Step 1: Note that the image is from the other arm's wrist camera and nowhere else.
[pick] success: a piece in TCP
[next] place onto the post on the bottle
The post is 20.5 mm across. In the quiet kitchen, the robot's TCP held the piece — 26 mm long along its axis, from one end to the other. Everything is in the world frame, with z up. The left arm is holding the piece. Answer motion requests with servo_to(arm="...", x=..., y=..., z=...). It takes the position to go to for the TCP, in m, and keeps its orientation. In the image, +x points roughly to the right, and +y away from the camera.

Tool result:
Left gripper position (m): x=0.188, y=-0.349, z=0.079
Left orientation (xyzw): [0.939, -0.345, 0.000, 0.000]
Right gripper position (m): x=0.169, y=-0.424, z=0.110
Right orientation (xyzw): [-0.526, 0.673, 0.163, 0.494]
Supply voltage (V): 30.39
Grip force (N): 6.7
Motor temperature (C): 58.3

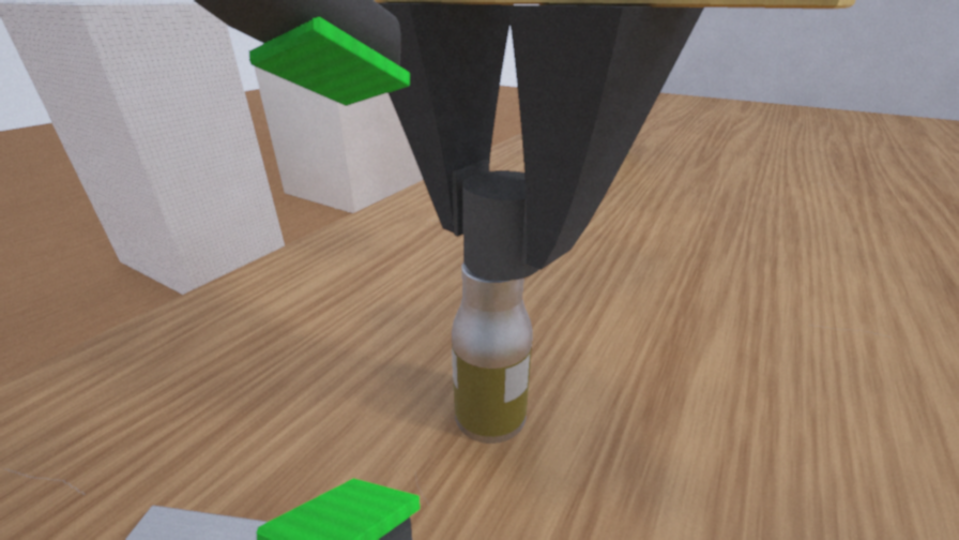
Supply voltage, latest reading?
30.39 V
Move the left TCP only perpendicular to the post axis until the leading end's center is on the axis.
servo_to(arm="left", x=0.185, y=-0.349, z=0.079)
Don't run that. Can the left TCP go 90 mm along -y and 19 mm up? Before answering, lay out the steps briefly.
Now at x=0.188, y=-0.349, z=0.079
Move by x=0.000, y=-0.090, z=0.019
x: 0.188 + 0.000 = 0.188
y: -0.349 - 0.090 = -0.439
z: 0.079 + 0.019 = 0.098
Answer: servo_to(arm="left", x=0.188, y=-0.439, z=0.098)
